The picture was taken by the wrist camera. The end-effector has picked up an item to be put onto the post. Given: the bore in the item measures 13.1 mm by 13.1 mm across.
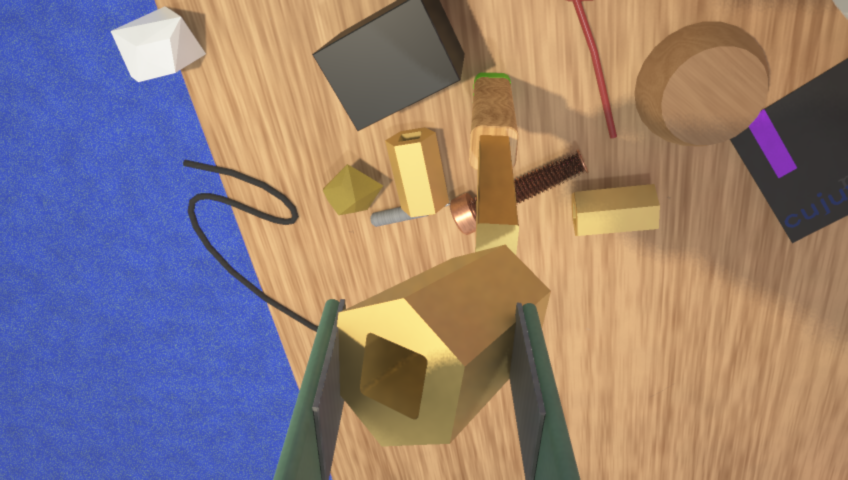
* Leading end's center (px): (494, 301)
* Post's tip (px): (496, 242)
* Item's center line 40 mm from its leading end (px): (410, 362)
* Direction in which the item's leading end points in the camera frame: [0.50, -0.19, 0.84]
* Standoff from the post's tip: 34.4 mm
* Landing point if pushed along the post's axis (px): (492, 234)

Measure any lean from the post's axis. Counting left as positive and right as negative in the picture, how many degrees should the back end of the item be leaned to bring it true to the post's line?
-23°

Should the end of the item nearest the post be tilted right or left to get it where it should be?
left

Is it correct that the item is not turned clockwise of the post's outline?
No

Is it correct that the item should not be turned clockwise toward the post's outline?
Yes

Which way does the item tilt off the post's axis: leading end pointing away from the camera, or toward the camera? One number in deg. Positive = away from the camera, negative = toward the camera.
18

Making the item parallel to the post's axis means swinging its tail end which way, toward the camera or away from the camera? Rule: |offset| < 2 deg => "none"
Away

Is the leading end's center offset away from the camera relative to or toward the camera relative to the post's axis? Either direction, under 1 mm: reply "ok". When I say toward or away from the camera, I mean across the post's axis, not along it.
Toward
